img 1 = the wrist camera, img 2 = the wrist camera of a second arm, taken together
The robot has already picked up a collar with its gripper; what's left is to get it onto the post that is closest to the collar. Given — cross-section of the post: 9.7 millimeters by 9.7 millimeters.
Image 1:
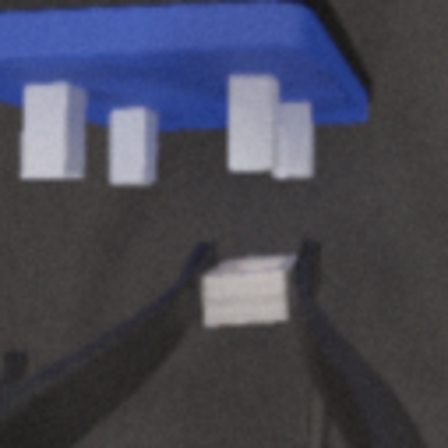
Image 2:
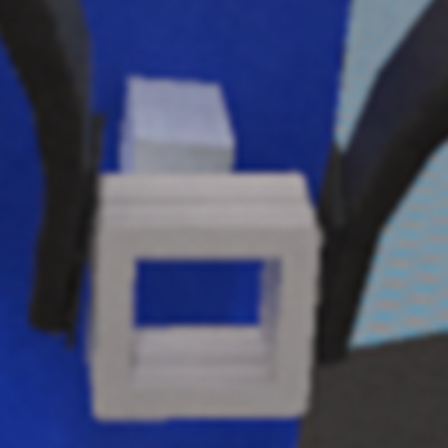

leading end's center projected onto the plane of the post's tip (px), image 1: [254, 169]
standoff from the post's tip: 22 mm
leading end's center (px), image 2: [193, 266]
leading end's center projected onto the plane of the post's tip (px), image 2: [179, 187]

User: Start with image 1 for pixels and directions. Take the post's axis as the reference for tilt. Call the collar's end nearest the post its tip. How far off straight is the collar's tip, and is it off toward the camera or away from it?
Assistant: 5.7°, toward the camera

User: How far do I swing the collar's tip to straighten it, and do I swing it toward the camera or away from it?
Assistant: 5.7°, away from the camera
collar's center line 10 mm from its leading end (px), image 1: [258, 309]

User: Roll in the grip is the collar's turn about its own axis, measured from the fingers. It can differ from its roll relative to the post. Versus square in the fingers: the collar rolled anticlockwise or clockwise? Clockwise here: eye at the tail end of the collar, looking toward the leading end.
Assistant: anticlockwise
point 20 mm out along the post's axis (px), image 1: [255, 257]
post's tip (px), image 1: [255, 169]
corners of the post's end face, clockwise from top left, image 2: [136, 138], [233, 146], [223, 237], [127, 231]
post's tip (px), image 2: [180, 188]
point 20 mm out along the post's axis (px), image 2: [192, 261]

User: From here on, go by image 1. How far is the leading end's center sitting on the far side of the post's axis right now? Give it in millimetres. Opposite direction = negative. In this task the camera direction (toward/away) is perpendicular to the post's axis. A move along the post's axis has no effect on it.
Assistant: 0
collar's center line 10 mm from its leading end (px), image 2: [204, 321]

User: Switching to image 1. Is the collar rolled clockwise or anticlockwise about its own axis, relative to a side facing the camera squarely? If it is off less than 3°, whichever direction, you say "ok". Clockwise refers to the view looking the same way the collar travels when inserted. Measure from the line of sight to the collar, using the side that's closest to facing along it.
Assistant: anticlockwise
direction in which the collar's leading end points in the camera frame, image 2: [-0.12, -0.43, 0.89]
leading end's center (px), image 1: [255, 264]

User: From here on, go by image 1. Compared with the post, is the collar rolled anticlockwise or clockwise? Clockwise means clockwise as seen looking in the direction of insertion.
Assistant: anticlockwise
